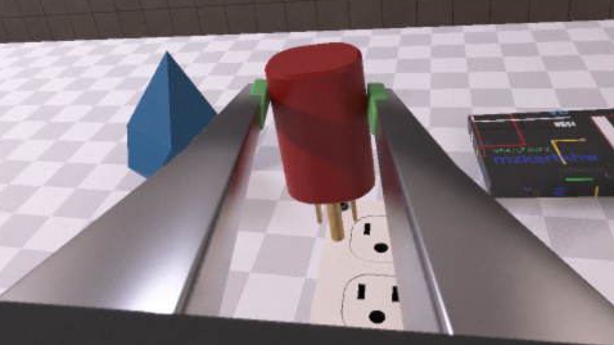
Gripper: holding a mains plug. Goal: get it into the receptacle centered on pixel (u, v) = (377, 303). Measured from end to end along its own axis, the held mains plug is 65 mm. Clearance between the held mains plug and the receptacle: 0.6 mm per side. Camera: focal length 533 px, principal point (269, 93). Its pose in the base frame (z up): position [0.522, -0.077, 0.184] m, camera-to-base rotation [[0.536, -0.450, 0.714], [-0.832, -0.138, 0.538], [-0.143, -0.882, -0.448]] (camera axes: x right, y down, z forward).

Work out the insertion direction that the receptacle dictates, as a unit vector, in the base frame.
[0.00, 0.00, -1.00]

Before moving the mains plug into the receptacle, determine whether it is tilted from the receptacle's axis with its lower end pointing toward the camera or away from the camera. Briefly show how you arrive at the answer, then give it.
Lower end at (337, 226)
50 mm back along its center line: (318, 101)
If it were straight, that would be at (324, 104)
The difference has a component of 3.3 px away from the camera
At about 1.51 px/mm, that's 3.3 / 1.51 = 2.2 mm
Its top leans asin(2.2 / 50) = 3° that way, so its lower end points toward the camera
Answer: Toward

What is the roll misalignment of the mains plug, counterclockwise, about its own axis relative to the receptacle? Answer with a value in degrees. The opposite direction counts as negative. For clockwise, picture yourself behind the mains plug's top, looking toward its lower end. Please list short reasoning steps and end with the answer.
Across its lower end, its midline runs from (317, 228) to (357, 225)
Matched to the receptacle, that would run from (318, 226) to (357, 227)
So it's rolled about 7° counterclockwise
Answer: 7

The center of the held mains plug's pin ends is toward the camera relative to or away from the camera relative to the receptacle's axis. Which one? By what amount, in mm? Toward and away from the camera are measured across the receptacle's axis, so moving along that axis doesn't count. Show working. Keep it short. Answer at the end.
Lower end at (337, 226), receptacle at (377, 303)
Gap along the axis ≈ 32.1 mm
Pushed straight in, it lands at (345, 291)
Its miss has a component of 13.5 px away from the camera
Scale that way ≈ 2.14 px/mm
Offset = 13.5 / 2.14 = 6.3 mm
Answer: Away, 6.3 mm

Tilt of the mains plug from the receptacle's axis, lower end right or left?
Right
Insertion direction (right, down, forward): [0.14, 0.88, 0.45]
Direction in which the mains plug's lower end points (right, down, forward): [0.17, 0.90, 0.40]
